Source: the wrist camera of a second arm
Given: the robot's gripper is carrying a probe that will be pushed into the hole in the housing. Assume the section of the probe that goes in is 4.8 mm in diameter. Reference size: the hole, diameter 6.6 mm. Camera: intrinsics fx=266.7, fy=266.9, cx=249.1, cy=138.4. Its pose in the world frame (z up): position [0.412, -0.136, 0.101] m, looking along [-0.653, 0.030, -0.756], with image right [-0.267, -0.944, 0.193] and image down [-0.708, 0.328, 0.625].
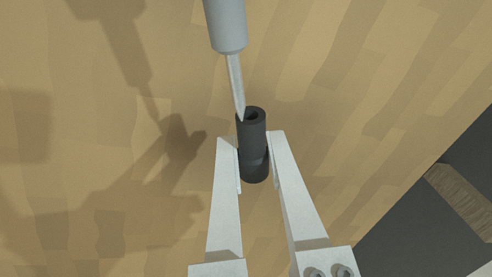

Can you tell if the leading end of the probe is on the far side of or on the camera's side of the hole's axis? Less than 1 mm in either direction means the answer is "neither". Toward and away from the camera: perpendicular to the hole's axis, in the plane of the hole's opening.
camera's side
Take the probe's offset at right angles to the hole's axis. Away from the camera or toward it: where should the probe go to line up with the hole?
Away from it
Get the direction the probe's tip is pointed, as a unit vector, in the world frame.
[-0.99, 0.17, 0.01]
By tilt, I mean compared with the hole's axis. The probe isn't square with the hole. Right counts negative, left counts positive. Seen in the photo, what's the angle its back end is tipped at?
3°
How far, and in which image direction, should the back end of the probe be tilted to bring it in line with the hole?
3° to the right
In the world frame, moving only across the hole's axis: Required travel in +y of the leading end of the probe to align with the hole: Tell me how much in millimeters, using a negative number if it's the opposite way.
-4.1
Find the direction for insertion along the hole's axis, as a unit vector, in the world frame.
[-0.97, 0.21, -0.06]
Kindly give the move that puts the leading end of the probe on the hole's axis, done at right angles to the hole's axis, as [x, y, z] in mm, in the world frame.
[-0.6, -4.1, -4.2]
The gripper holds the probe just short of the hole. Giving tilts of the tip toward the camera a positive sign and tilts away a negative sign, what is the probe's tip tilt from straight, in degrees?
+4°
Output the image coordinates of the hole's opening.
[250, 114]
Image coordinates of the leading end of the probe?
[241, 120]
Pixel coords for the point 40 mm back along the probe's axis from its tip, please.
[224, 9]
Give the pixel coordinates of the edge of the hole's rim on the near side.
[250, 120]
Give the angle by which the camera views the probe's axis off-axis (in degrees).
54°
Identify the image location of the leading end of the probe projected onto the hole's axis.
[250, 112]
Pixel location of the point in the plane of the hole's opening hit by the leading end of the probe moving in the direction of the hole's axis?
[242, 123]
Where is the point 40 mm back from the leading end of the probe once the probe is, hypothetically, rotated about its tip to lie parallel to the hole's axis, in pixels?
[232, 12]
